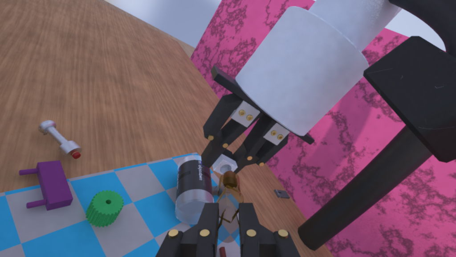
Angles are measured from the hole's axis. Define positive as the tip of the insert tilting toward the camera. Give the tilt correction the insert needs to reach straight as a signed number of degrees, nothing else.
18
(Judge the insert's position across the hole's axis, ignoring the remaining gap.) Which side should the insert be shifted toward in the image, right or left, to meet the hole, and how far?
Left, 1.3 mm
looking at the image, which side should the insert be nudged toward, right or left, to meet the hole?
left
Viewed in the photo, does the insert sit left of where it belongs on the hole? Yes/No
No
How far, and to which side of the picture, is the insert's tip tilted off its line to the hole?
9° to the right
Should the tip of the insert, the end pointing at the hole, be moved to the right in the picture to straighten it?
No
